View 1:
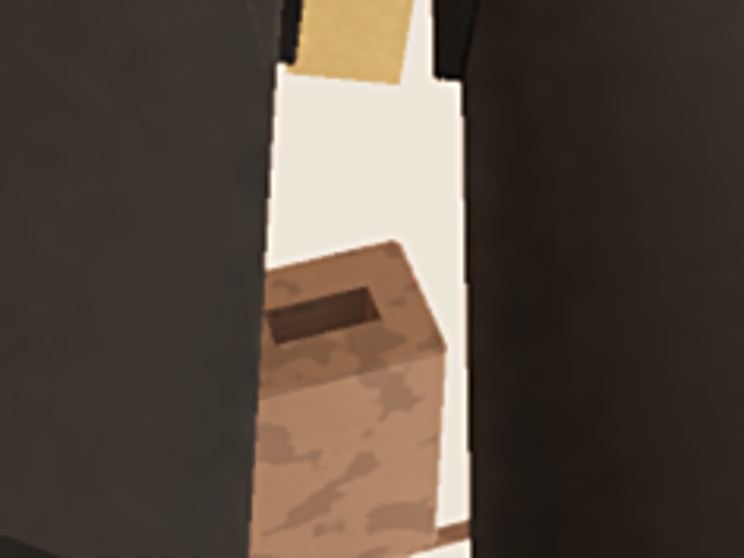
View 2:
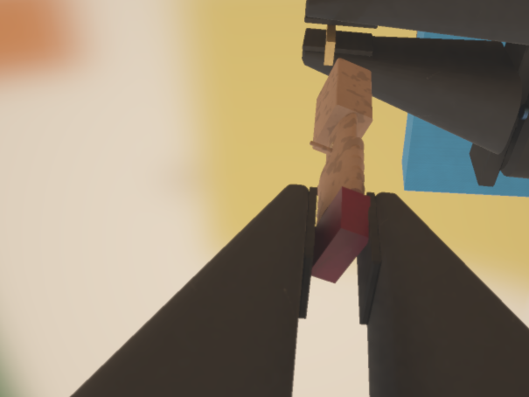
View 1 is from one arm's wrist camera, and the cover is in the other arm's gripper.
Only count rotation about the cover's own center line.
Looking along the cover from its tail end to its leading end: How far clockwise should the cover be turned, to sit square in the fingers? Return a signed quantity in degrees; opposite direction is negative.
-19.5
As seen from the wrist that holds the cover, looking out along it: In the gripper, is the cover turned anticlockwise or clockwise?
Clockwise
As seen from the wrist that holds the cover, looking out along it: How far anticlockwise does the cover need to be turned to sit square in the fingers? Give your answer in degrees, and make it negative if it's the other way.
19.5
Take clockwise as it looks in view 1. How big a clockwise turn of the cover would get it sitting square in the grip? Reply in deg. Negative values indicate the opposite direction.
19.5
